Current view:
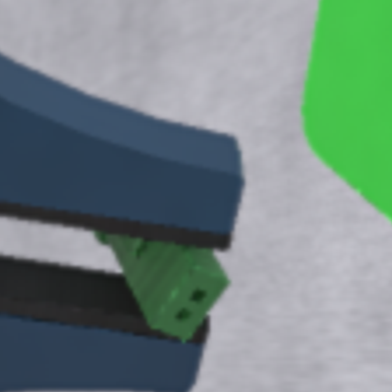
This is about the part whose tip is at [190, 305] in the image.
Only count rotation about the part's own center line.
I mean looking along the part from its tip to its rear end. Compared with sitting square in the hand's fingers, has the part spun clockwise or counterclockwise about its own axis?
Clockwise

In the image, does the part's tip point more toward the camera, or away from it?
Toward
